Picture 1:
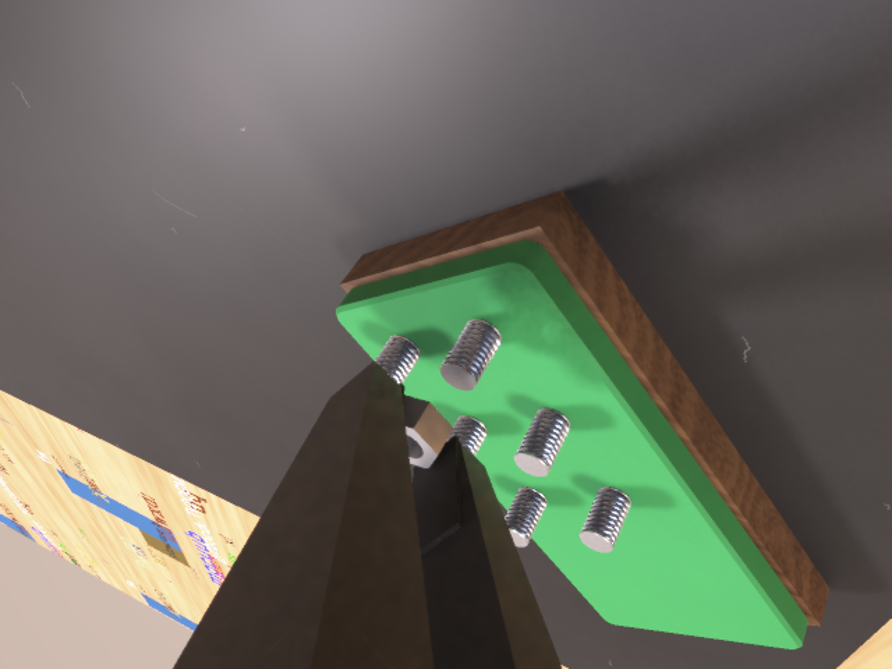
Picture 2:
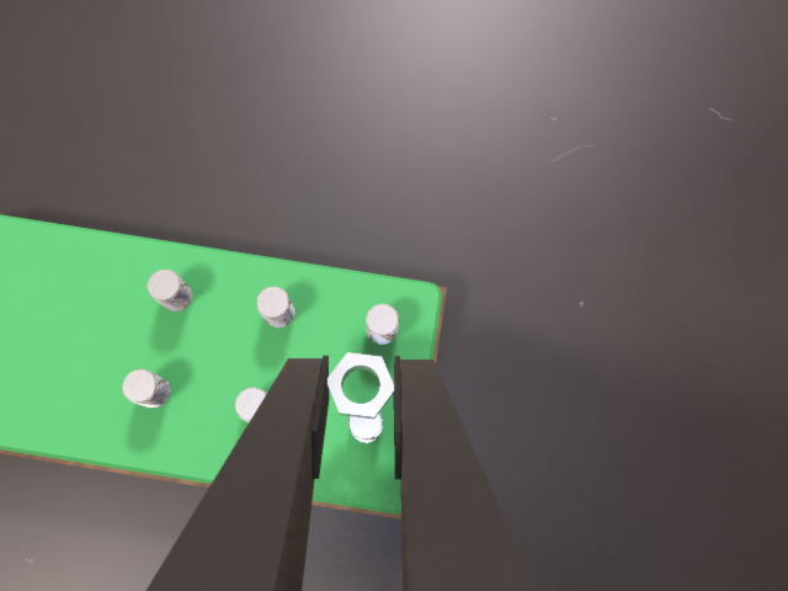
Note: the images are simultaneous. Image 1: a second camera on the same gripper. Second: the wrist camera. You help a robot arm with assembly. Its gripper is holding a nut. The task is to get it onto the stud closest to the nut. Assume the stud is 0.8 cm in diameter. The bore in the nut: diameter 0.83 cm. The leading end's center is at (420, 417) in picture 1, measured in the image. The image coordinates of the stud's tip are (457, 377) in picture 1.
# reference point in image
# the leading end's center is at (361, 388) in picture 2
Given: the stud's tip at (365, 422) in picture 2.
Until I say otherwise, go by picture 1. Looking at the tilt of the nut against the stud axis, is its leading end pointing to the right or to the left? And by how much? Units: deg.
0°
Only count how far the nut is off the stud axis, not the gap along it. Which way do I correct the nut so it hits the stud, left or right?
right
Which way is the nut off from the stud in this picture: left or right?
left
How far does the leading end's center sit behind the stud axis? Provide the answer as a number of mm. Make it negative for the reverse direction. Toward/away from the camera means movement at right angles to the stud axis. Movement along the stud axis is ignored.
6.6
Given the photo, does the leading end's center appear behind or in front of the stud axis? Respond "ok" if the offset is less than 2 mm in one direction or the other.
Behind
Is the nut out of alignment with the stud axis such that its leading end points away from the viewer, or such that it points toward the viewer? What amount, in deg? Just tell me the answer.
0°
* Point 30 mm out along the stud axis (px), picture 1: (380, 505)
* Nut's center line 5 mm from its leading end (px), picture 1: (408, 437)
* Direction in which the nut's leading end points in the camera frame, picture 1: [0.45, -0.70, 0.55]
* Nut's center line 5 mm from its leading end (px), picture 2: (360, 385)
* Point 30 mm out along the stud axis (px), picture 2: (362, 410)
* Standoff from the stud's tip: 7.8 mm
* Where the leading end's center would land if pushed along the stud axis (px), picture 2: (362, 392)
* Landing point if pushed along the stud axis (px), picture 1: (439, 387)
